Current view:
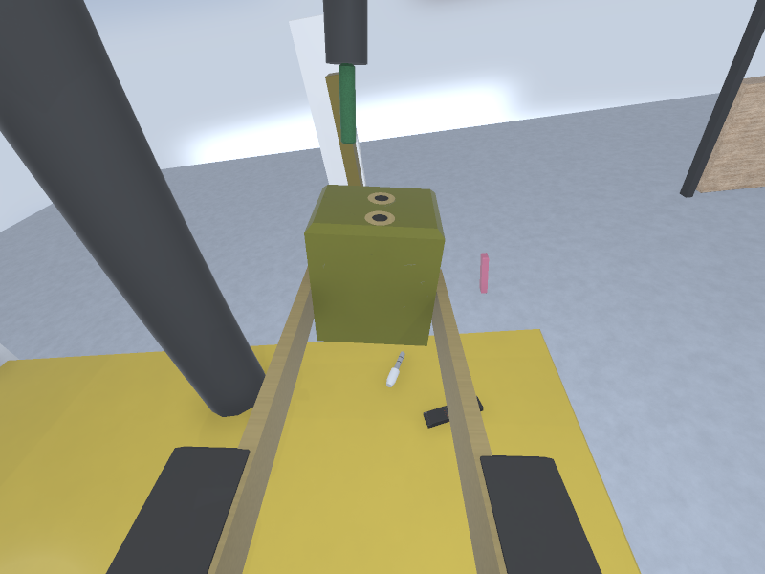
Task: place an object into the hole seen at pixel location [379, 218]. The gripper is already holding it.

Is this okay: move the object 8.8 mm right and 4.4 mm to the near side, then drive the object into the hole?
Not yet. Tilt the object's rear end 9 degrees to the near side, pivoting on its tip. Then make that move, and slide it straight in.
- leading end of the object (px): [348, 143]
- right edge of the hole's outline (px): [387, 218]
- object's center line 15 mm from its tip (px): [347, 78]
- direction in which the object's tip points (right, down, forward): [-0.02, 0.87, 0.49]
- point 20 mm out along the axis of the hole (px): [382, 147]
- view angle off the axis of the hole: 63 degrees
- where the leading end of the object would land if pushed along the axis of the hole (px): [350, 210]
